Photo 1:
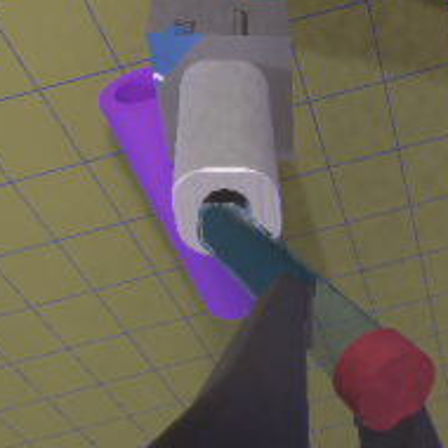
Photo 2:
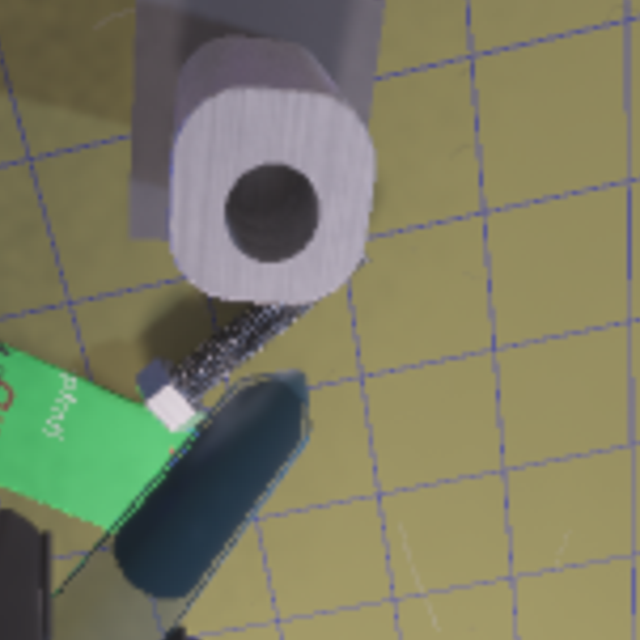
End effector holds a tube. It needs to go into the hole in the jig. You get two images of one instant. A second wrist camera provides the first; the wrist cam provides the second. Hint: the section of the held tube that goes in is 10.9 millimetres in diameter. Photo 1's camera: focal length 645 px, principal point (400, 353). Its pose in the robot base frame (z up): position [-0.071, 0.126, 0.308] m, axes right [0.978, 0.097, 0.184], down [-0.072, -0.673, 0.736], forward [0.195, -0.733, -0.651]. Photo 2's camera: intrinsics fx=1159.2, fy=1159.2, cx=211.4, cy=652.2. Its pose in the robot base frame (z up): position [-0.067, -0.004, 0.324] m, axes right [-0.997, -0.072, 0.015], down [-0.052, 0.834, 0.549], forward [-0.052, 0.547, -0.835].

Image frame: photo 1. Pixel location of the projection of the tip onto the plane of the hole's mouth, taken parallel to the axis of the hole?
(205, 158)

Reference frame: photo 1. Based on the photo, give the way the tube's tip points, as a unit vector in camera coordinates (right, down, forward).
[-0.58, -0.51, 0.63]

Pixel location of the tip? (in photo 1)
(204, 210)

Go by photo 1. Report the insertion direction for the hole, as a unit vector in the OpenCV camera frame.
[-0.18, -0.74, 0.65]

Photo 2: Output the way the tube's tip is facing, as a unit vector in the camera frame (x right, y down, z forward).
[0.41, -0.62, 0.67]

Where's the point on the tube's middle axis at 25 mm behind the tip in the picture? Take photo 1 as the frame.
(258, 260)

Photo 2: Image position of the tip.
(297, 379)

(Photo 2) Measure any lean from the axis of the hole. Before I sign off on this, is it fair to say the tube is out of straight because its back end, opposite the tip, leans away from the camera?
Yes

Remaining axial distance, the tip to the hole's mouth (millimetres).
20 mm

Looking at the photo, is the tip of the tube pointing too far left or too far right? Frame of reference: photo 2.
It's pointing too far right.

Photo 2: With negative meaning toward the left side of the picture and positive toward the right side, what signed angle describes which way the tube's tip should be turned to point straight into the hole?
-27°

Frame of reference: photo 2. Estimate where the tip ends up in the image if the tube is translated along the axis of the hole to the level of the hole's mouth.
(285, 326)

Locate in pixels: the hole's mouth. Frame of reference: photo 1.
(226, 210)

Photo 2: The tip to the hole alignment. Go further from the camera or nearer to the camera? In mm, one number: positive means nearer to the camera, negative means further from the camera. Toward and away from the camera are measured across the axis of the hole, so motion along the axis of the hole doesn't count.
14

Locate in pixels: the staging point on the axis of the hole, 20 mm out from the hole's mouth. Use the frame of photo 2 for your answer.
(282, 255)

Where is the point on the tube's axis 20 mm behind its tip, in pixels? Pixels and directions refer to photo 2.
(229, 465)

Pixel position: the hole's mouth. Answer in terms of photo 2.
(272, 214)
